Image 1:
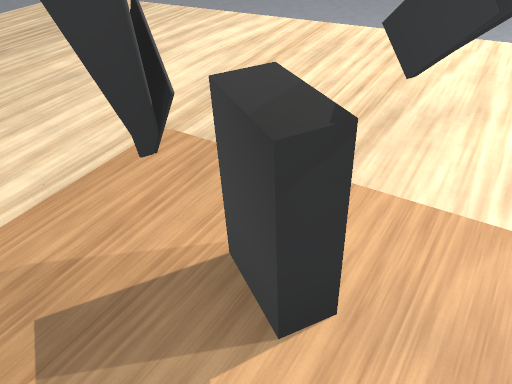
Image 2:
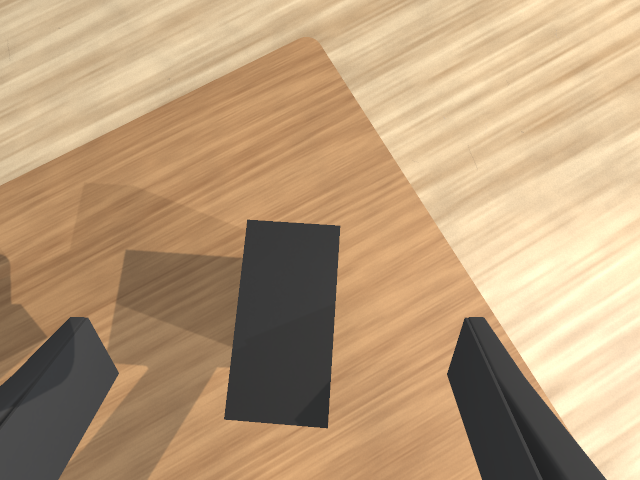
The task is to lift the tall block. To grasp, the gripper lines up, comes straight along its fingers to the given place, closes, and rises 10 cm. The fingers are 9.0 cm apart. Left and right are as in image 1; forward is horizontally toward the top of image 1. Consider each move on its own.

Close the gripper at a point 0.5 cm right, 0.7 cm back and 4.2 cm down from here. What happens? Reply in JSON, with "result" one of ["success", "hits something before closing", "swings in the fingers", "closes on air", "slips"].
{"result": "success"}

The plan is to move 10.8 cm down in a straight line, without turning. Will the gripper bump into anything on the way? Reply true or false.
true

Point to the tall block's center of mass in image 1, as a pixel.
(276, 203)

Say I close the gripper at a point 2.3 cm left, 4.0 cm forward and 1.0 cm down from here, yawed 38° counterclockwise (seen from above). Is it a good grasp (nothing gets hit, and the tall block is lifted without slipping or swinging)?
No

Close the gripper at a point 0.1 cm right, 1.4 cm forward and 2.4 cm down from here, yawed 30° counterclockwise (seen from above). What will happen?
It's held firmly, and lifts cleanly.

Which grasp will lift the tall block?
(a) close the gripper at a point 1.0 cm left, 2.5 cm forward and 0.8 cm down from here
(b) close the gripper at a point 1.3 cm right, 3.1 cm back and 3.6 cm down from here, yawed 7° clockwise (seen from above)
(a)

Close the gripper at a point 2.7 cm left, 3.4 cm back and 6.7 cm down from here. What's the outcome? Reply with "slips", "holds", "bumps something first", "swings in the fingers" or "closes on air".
bumps something first

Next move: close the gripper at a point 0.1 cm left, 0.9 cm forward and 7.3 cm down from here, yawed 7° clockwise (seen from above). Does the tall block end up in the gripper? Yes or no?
Yes

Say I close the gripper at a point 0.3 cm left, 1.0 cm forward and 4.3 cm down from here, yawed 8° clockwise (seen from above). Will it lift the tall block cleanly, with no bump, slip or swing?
Yes.

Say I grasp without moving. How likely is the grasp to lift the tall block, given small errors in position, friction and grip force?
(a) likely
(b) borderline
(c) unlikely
b

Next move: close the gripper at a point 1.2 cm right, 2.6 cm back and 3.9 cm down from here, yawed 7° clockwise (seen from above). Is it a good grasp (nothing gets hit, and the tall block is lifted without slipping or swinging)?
No

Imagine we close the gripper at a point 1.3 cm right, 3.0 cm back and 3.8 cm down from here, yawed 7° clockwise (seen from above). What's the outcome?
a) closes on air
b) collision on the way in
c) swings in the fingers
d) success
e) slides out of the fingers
a

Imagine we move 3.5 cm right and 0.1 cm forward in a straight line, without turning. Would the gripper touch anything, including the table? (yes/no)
no

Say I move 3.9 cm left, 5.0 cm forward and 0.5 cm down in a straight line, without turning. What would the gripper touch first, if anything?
Nothing

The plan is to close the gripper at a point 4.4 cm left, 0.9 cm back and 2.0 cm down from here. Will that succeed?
No.

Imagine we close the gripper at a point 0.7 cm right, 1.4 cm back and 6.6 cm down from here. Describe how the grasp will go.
It's held firmly, and lifts cleanly.
